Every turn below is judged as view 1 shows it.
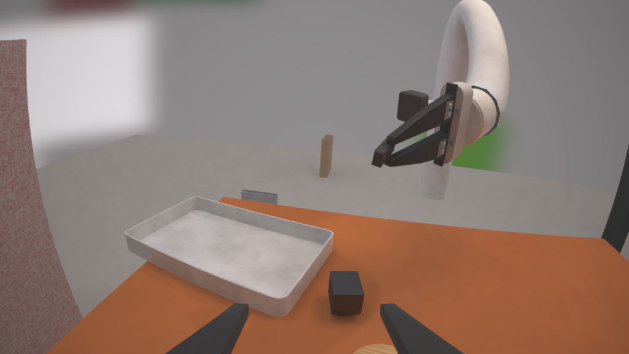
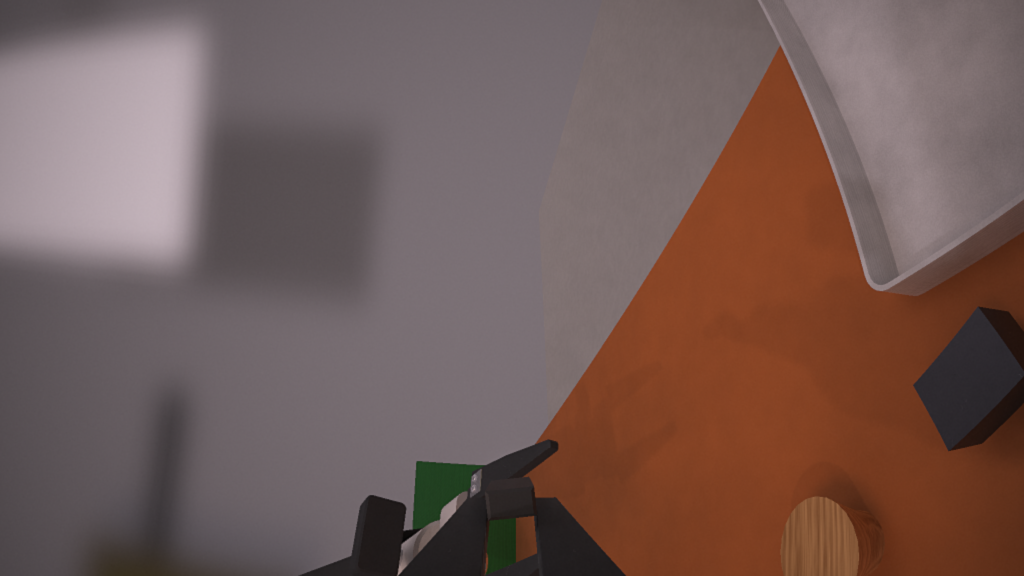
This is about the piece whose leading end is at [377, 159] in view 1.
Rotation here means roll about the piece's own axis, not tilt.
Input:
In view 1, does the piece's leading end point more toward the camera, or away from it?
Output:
Toward
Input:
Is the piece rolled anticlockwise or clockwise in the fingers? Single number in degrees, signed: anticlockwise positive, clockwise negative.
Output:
-6.2
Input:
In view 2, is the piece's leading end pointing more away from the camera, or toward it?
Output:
Away
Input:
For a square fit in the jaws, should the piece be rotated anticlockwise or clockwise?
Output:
Anticlockwise
